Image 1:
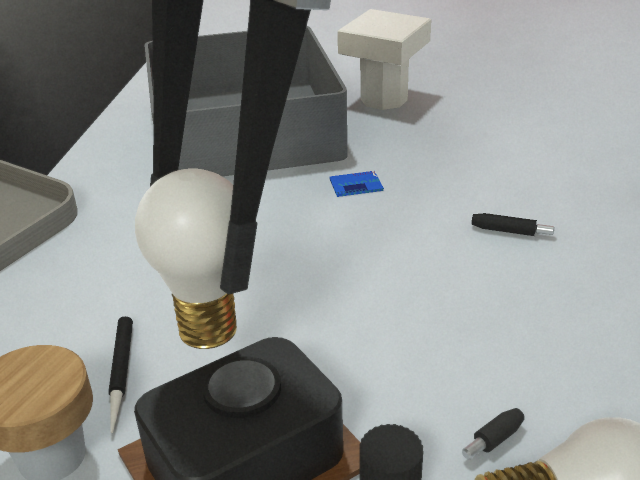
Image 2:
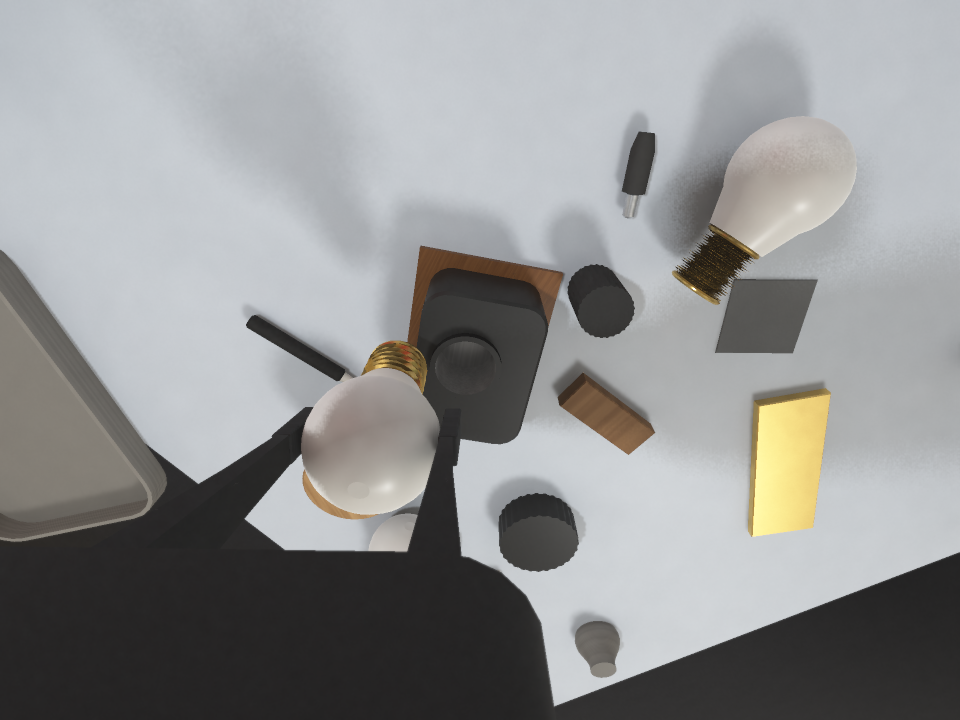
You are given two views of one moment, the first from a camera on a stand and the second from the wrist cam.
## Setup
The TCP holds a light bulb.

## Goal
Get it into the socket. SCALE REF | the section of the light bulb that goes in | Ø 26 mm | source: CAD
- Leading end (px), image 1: (208, 330)
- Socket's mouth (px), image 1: (241, 383)
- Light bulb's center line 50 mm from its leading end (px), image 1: (195, 236)
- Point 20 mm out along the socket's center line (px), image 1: (237, 347)
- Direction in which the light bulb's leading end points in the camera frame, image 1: [0.02, 0.82, 0.58]
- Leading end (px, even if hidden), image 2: (398, 365)
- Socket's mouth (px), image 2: (465, 368)
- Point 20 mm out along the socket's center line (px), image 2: (464, 392)
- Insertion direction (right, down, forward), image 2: [0.01, -0.47, 0.88]
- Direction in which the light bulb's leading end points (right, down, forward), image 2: [0.00, -0.46, 0.89]
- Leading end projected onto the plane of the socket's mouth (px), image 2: (400, 357)
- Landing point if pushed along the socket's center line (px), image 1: (210, 344)
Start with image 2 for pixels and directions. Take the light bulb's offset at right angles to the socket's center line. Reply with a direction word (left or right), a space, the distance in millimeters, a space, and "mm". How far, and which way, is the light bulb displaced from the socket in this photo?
left 29 mm
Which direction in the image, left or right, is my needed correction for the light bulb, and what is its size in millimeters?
Right, 29 mm
